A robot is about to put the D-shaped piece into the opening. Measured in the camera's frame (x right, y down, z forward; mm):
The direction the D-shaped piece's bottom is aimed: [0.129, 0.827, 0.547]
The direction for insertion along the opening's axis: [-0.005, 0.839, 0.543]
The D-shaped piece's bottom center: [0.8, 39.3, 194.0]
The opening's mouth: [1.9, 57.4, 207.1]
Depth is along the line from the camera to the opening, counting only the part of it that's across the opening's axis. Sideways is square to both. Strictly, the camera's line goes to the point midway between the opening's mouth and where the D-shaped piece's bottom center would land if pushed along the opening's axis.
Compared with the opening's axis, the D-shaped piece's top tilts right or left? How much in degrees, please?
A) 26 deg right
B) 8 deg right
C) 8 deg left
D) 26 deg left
C

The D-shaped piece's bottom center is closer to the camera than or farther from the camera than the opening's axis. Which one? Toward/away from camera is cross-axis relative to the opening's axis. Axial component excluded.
Closer

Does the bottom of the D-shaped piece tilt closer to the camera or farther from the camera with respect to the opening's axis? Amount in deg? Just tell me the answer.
1 deg farther

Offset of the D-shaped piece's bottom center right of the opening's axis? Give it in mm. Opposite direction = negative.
-1.2
